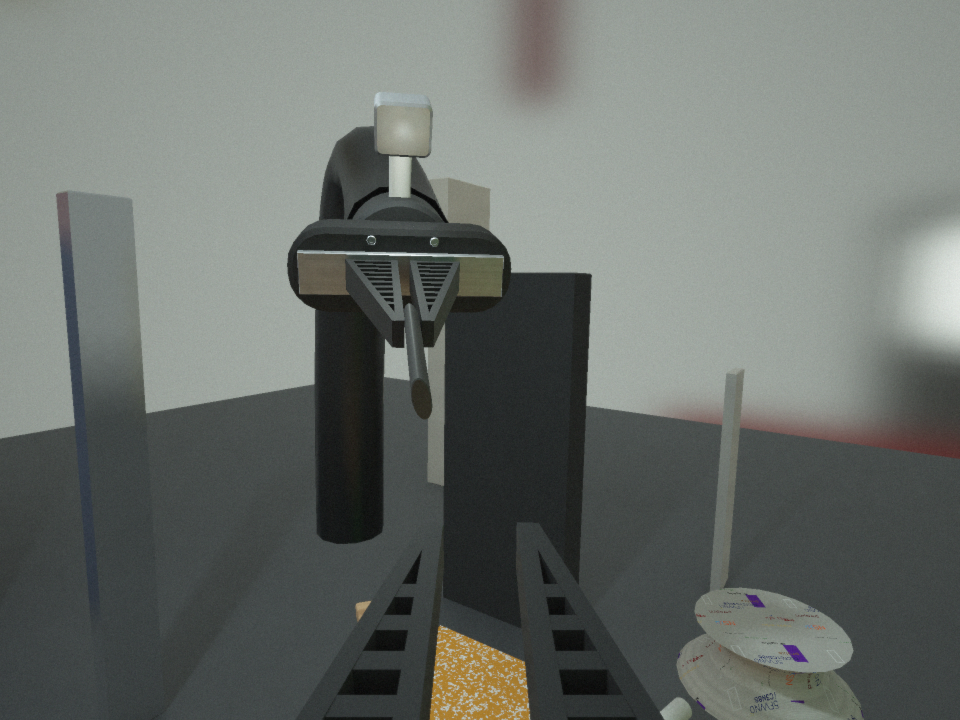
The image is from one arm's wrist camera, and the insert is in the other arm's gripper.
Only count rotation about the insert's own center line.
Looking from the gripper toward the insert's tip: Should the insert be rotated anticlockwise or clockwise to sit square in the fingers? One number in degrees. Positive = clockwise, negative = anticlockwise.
-11
